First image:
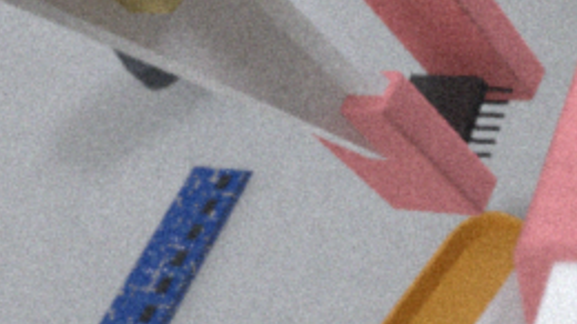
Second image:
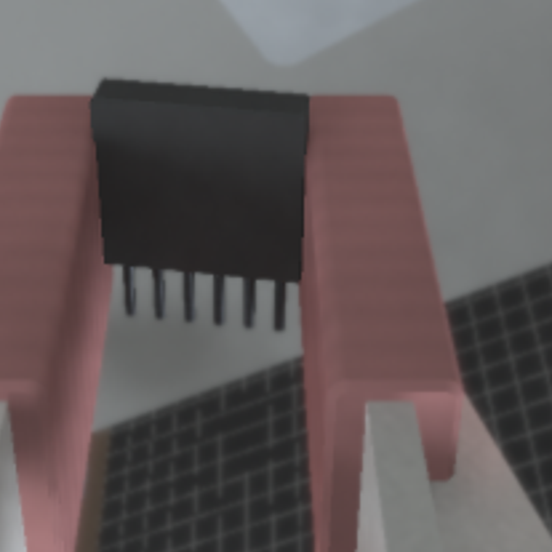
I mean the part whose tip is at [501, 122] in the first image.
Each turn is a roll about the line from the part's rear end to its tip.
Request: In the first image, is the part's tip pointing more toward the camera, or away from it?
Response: toward

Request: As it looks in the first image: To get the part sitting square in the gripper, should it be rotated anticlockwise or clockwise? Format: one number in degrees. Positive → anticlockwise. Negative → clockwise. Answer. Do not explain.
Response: -9

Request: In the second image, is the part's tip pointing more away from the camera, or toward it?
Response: away
